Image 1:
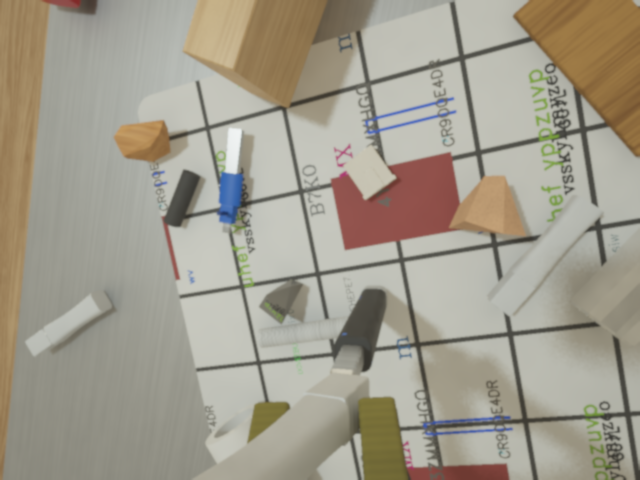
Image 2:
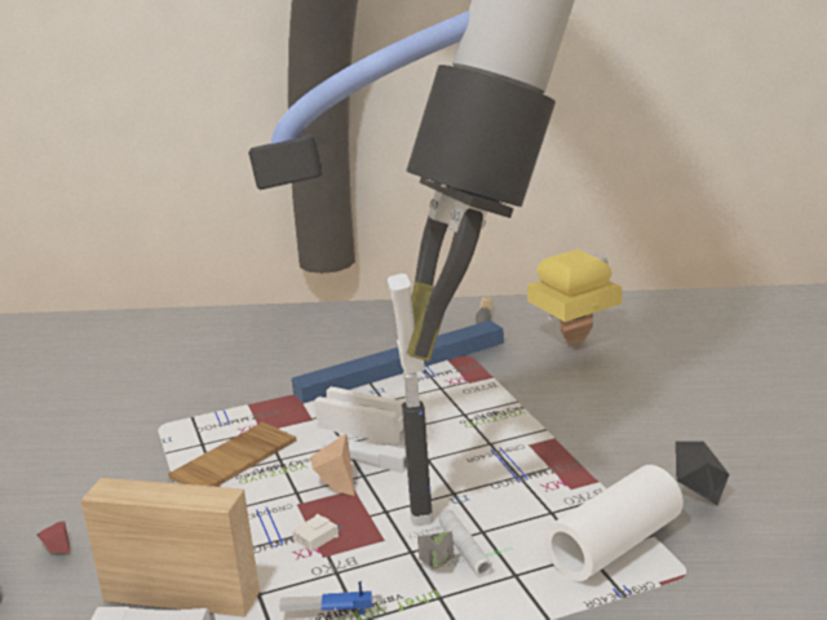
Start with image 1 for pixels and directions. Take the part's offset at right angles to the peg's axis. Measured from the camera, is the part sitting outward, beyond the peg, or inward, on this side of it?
Outward
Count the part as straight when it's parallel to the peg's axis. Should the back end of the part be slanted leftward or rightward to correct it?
It should be slanted rightward.
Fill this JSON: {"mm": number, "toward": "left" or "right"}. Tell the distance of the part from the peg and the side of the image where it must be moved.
{"mm": 3.6, "toward": "left"}
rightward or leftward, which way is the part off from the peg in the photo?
rightward
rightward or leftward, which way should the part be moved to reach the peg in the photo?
leftward
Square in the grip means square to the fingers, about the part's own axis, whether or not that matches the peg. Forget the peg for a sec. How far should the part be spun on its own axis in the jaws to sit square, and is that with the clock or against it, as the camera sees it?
2 degrees against the clock
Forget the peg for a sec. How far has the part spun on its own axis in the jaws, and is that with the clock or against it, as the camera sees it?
2 degrees with the clock
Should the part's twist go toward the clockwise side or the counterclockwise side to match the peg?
clockwise
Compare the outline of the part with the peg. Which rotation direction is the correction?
Clockwise
